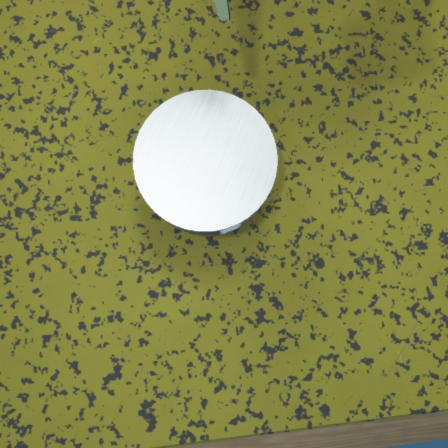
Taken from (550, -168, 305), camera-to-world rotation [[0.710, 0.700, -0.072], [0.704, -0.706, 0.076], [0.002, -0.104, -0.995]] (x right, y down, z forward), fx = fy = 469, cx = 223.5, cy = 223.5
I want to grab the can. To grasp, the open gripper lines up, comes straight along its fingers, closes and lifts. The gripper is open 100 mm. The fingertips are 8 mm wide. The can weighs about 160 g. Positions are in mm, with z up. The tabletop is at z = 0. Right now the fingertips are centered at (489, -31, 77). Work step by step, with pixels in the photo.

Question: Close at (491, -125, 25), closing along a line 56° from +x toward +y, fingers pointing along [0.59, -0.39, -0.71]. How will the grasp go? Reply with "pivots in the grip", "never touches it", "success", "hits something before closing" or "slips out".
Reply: Open fingertips: (122, 170) and (283, 139)
Their height above the table: 25 mm
Way in: clear.
The fingers overlap it by 19 mm from their tips.
Width at the pads: 84 mm
Once gripped, the pads press on it head-on.
Weight: about 160 g
Center of mass: (206, 166)
The pads can hold that.
Answer: success
